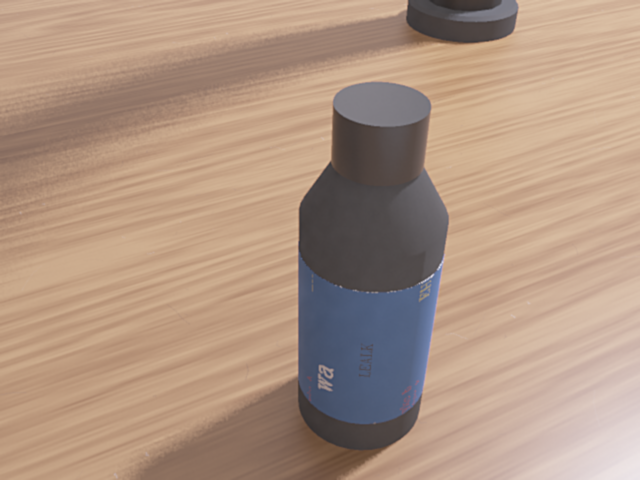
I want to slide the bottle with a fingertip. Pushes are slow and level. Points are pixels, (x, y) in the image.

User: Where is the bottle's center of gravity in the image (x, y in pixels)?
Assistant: (367, 294)
